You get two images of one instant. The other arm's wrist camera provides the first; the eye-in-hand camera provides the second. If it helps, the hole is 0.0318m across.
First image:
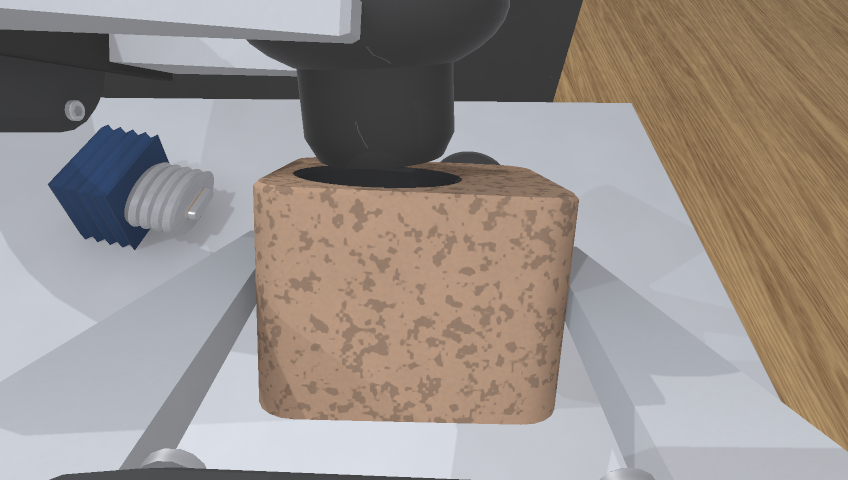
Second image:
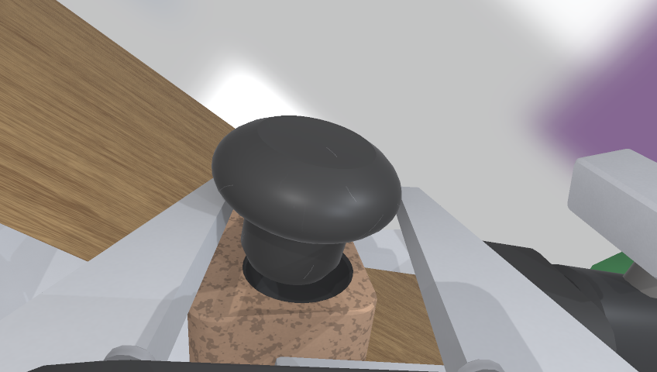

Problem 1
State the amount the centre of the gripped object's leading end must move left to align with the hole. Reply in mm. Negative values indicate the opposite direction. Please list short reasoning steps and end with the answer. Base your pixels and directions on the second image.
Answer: Leading end at (289, 254), hole at (298, 265)
Gap along the axis ≈ 3.9 mm
Pushed straight in, it lands at (288, 265)
Its miss has a component of 10.0 px left
Scale that way ≈ 3.28 px/mm
Offset = 10.0 / 3.28 = 3.0 mm
Answer: -3.0
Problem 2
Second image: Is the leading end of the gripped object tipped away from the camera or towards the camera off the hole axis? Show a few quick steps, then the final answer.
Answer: If it were straight, the gripped object would be seen about 56° from end-on
It's seen about 52° from end-on
Its tail end leans 56 - 52 = 4° towards the camera, so its leading end points away from the camera
Answer: away
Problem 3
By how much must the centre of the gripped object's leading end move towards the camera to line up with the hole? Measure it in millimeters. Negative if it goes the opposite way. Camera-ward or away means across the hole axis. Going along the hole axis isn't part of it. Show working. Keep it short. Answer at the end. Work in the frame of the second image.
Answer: The second image: leading end at (289, 254), hole at (298, 265)
The first image: leading end at (381, 154), hole at (378, 174)
Let g be the gap along the axis, d the offset away from the second image's camera, and s the offset to the right in the second image
s ≈ -3.0 mm
In the second image it looks 3.0 mm out along the axis: 0.81 g + 0.58 d + 0.01 s = 3.0
In the first image it looks 0.5 mm across the axis (right is positive): 0.98 d - 0.21 s = 0.5
Solving: g = 3.8 mm, d = -0.1 mm
Answer: -0.1
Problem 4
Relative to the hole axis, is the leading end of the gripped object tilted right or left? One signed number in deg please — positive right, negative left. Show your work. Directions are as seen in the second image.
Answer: Leading end at (289, 254)
30 mm back along its center line: (310, 168)
If it were straight, that would be at (296, 162)
The difference has a component of 14.6 px right
At about 3.7 px/mm, that's 14.6 / 3.7 = 3.9 mm
Its tail end leans asin(3.9 / 30) = 7° that way, so its leading end points left
Answer: -7
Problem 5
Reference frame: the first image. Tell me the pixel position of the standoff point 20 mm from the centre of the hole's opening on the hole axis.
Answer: (381, 71)
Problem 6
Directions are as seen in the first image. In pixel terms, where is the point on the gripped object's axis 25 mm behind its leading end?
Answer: (373, 23)
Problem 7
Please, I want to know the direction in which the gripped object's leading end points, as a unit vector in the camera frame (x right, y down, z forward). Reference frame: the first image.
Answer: [0.04, 0.93, 0.36]
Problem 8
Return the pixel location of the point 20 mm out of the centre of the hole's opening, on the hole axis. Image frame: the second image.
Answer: (303, 208)
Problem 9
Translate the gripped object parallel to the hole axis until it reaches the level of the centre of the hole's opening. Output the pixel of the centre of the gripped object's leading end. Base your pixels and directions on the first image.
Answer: (380, 173)
